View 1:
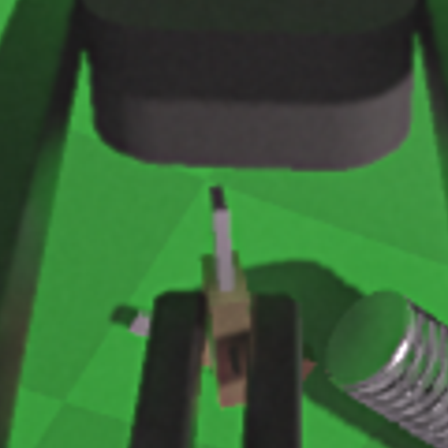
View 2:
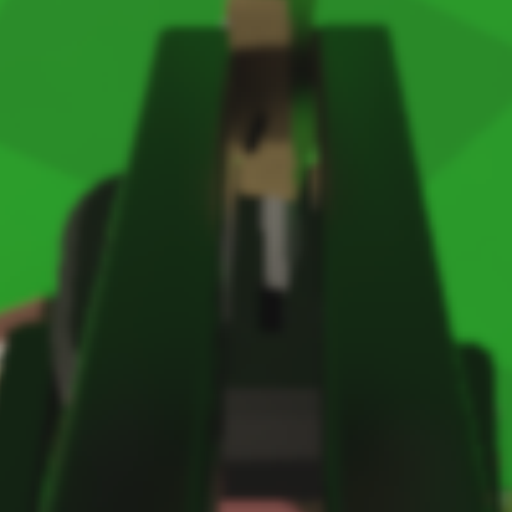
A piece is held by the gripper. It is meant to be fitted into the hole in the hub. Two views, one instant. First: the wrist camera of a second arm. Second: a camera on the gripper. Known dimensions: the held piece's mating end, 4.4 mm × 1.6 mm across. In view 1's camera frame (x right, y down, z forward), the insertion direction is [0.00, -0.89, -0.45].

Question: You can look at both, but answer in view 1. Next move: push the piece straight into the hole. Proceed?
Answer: No. Tilt the piece's rear end 7° toward the camera, pivoting on its tip. Roll it 15° counterclockwise, as seen from its rear end. Shift the piece 1.7 mm right and 1.8 mm away from the camera. Then guide it straight in.
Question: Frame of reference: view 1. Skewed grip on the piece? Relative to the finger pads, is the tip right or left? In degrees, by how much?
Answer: 0°
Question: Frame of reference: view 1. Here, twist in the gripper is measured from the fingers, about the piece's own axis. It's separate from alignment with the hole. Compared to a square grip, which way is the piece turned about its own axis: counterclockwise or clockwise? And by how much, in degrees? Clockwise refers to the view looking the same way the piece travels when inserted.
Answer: Can't tell exactly from this view: somewhere between 38° clockwise and 8° clockwise. I'd look again from closer, or from another side.
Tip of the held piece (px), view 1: (218, 198)
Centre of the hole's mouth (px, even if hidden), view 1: (230, 122)
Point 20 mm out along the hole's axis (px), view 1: (235, 259)
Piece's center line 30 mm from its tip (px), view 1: (230, 362)
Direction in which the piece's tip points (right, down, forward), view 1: [-0.01, -0.83, -0.55]
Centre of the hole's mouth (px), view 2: (269, 307)
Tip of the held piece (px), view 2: (283, 269)
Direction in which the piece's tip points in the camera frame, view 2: [0.04, 0.76, 0.65]
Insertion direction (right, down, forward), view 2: [0.03, 0.67, 0.74]
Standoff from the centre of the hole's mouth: 9.1 mm
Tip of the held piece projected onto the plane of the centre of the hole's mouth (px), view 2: (285, 326)
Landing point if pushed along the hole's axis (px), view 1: (215, 132)
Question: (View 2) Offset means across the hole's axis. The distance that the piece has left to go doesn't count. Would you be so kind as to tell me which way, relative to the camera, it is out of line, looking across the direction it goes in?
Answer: Toward the camera
